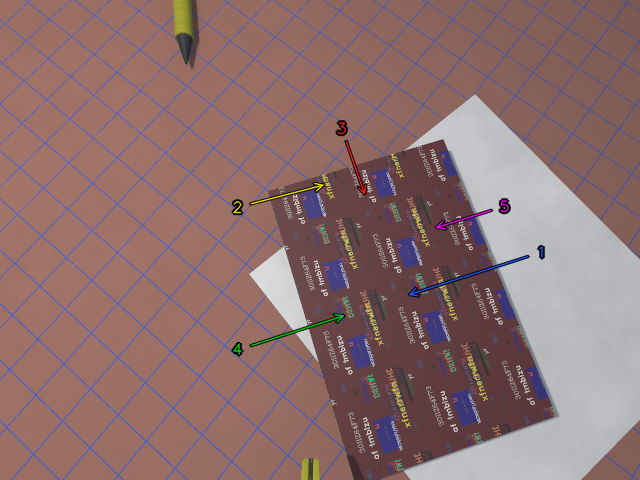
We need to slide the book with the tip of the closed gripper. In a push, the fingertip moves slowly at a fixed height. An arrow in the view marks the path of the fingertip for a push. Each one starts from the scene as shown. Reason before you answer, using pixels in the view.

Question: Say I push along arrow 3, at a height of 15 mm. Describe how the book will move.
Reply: Center of mass: (400, 297)
Path: (346, 141) to (364, 193)
The line of the push goes through the center of mass.
That leaves almost no lever to turn it.
Answer: It slides along with almost no turn.

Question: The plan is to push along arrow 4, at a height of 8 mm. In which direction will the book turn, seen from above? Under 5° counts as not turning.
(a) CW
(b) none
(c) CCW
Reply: Center of mass: (400, 297)
Path: (251, 345) to (343, 316)
The line of the push goes through the center of mass.
That leaves almost no lever to turn it.
Answer: b
